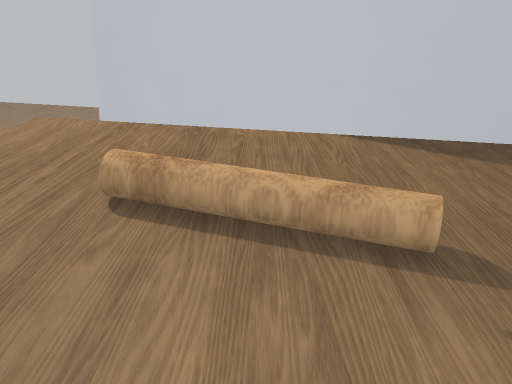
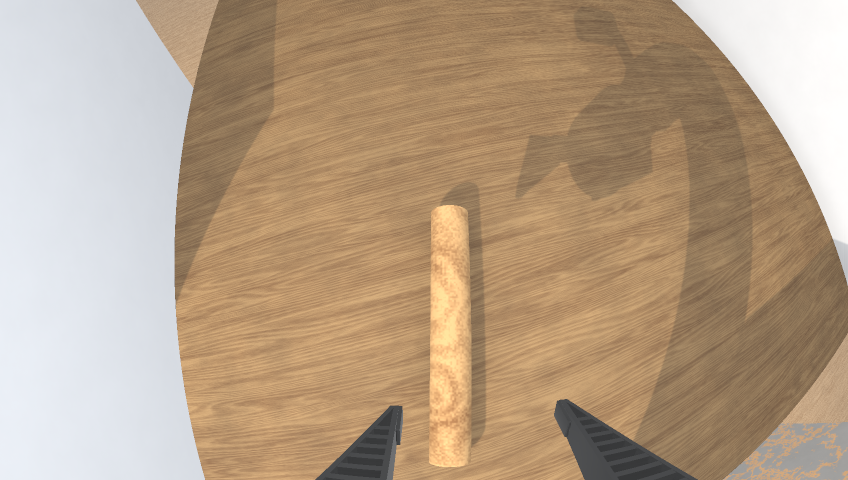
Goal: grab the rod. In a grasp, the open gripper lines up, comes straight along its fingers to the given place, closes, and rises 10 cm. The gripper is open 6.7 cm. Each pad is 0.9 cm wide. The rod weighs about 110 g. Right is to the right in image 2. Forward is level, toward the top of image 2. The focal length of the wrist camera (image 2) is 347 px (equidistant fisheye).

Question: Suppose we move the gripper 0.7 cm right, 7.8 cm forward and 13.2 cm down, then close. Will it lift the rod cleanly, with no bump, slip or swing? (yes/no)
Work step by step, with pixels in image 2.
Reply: Open fingertips: (423, 297) and (503, 296)
Their height above the table: 1.5 cm
Way in: clear.
The fingers overlap it by 2.4 cm from their tips.
Width at the pads: 3.3 cm
Once gripped, the pads press on it head-on.
Weight: about 110 g
Center of mass: (450, 333)
The pads can hold that.
Answer: yes
